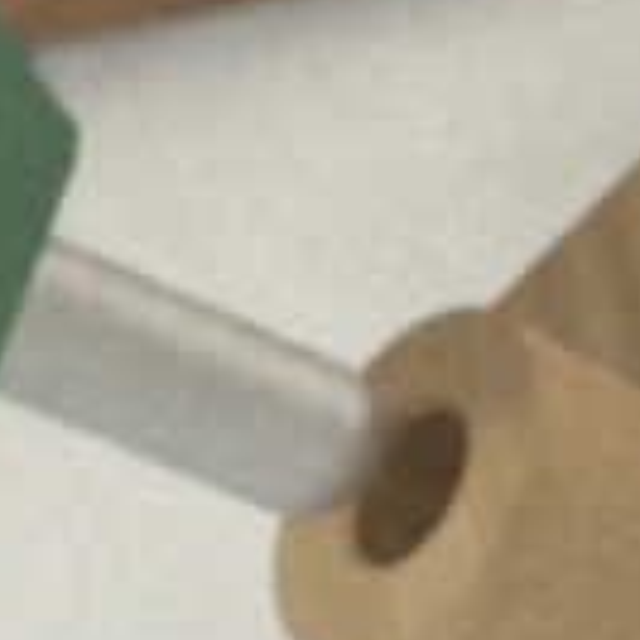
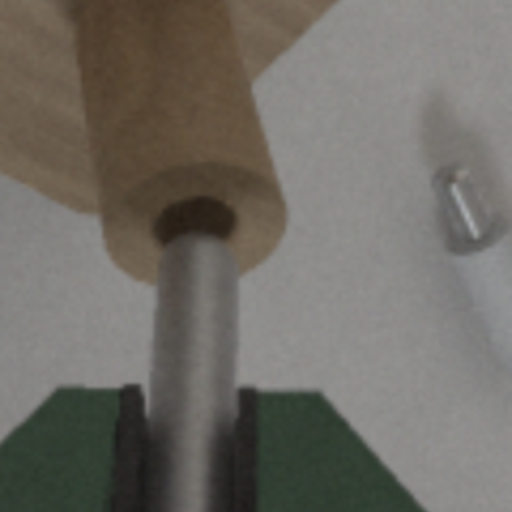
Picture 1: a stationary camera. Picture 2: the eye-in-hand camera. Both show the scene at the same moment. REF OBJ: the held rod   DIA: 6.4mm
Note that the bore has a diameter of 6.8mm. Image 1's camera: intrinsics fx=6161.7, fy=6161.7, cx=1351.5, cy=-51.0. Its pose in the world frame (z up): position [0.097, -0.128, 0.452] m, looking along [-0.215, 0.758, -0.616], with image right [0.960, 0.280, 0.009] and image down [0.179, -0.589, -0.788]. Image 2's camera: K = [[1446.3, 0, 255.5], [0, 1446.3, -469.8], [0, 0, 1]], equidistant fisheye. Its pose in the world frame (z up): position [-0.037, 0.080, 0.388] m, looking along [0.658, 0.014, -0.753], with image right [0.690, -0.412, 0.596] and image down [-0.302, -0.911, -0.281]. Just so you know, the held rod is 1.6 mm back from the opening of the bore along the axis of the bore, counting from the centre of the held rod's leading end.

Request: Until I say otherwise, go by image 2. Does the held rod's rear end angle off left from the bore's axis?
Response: yes
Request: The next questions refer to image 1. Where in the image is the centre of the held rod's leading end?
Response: [372, 466]
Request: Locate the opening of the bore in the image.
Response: [403, 483]
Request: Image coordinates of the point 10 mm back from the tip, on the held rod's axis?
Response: [148, 368]
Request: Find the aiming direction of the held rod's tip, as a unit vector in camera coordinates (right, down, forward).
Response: [0.78, 0.41, 0.47]
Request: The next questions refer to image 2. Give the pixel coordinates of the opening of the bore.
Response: [196, 228]
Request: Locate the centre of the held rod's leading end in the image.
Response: [199, 242]
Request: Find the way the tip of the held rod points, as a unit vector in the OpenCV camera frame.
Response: [0.00, -0.35, 0.94]
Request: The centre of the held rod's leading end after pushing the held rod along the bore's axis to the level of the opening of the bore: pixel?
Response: [196, 228]
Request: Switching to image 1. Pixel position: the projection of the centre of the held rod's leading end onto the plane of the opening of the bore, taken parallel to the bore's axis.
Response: [403, 483]
